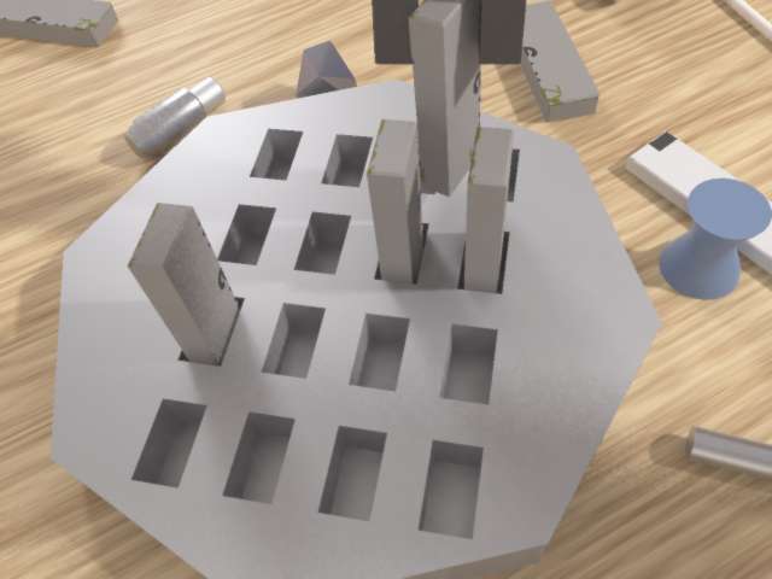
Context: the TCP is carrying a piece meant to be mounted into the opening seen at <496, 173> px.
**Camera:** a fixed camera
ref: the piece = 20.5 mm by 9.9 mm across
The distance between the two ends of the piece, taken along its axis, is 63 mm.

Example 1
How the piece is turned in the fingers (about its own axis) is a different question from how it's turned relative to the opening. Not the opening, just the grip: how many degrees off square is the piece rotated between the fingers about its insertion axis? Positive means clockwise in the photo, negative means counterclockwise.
27°

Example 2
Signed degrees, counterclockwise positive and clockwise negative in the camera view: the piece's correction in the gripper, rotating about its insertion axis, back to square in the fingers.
27°

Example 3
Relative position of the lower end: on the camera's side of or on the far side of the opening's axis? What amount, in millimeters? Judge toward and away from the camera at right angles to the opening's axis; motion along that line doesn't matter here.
9.8 mm to the camera's side

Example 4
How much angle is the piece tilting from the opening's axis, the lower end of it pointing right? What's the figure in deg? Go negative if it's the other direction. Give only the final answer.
1

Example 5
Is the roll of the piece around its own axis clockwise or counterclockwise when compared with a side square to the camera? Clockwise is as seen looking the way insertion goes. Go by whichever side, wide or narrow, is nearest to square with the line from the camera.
Clockwise

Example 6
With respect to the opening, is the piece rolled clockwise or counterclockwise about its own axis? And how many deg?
21 deg clockwise

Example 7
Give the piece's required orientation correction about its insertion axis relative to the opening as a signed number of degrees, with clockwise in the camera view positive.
-21°

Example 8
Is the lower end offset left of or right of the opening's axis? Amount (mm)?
15.0 mm left

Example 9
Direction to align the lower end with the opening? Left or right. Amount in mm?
15.0 mm right
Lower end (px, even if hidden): (451, 172)
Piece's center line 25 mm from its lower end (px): (449, 113)
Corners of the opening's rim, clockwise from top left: (480, 146), (519, 149), (513, 202), (472, 198)
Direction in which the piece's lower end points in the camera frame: [0.10, 0.57, 0.82]
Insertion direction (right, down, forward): [0.08, 0.55, 0.83]
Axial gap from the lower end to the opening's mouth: 10.5 mm
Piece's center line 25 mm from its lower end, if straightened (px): (451, 114)
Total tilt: 2 deg
